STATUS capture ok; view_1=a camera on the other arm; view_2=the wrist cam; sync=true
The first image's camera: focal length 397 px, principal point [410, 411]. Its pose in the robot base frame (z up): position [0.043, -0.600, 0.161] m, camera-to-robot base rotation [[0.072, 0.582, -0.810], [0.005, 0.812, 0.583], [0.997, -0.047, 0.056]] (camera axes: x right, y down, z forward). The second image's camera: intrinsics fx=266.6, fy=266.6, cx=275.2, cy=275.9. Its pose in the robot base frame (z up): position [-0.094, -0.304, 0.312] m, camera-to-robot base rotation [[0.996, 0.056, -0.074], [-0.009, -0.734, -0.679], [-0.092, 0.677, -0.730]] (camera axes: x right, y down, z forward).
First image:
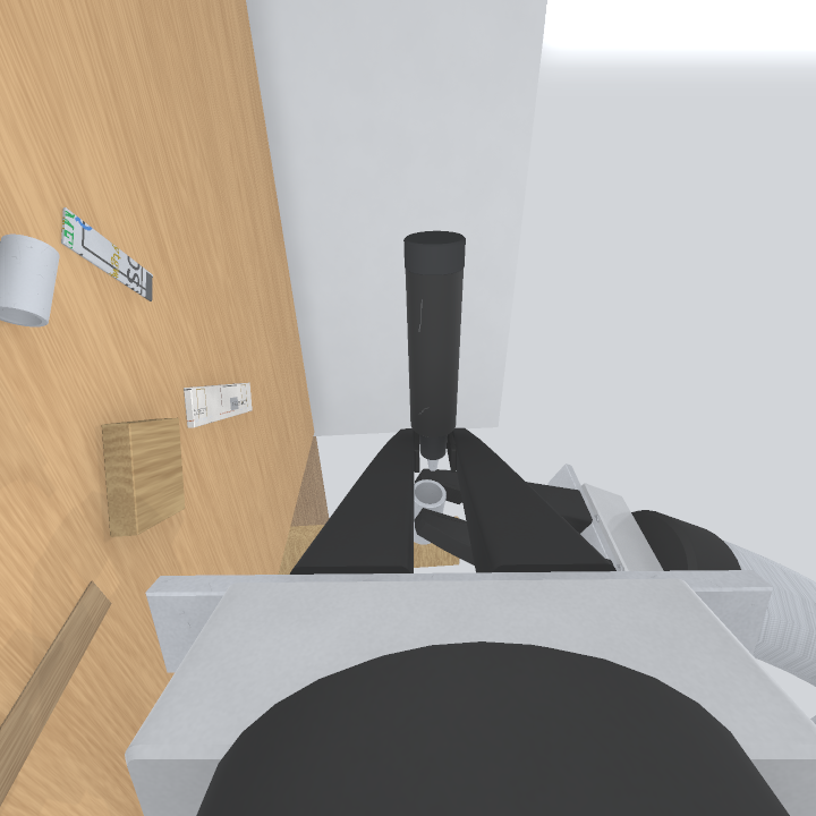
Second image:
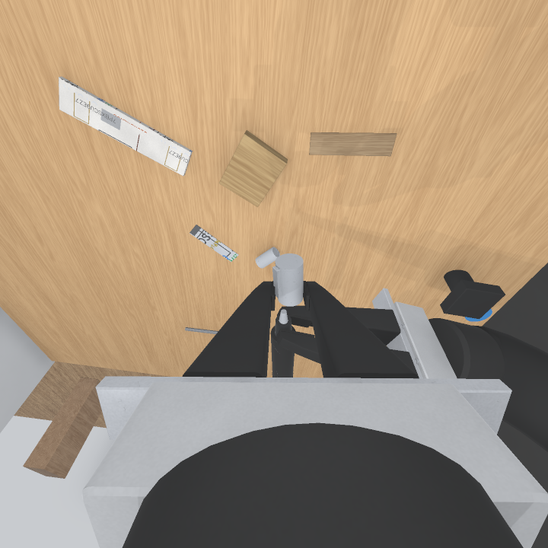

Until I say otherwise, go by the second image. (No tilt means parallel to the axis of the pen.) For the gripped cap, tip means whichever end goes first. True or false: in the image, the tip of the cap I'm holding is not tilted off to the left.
True
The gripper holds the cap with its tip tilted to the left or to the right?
The tip is tilted to the right.
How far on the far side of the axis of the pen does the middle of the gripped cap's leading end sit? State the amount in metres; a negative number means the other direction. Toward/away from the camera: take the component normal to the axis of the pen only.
+0.003
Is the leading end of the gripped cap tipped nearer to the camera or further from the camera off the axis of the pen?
nearer
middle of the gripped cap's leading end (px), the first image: [428, 492]
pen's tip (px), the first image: [432, 468]
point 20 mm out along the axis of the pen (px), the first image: [432, 495]
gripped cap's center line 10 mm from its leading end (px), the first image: [426, 505]
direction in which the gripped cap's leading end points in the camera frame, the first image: [0.07, -0.78, -0.62]
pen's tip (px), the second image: [283, 311]
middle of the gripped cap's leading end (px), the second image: [290, 297]
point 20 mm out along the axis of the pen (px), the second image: [283, 293]
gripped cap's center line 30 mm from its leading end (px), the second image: [289, 264]
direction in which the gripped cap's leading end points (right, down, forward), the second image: [0.06, 0.79, 0.62]
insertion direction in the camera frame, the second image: [0.01, 0.72, 0.70]
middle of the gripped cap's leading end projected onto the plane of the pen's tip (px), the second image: [289, 309]
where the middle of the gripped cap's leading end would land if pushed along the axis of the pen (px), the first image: [428, 474]
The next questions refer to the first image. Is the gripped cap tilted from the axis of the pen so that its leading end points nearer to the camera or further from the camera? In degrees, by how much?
nearer, 3°
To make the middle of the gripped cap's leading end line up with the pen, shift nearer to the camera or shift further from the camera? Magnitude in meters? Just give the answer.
further, 0.005 m
